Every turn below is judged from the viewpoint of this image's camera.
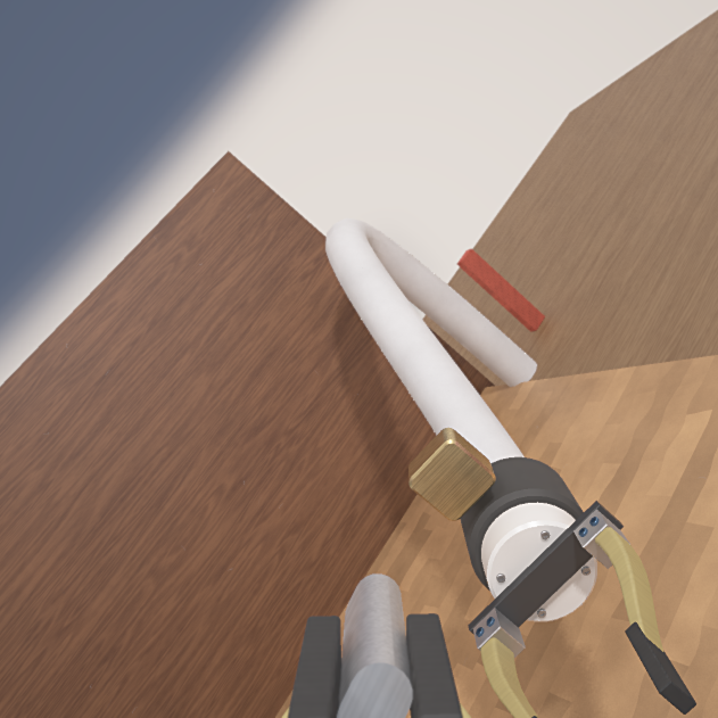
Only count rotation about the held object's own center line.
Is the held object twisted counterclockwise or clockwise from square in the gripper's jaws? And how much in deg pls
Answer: Clockwise, 27°

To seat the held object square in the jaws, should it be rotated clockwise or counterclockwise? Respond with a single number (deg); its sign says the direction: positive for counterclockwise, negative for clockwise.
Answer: 27
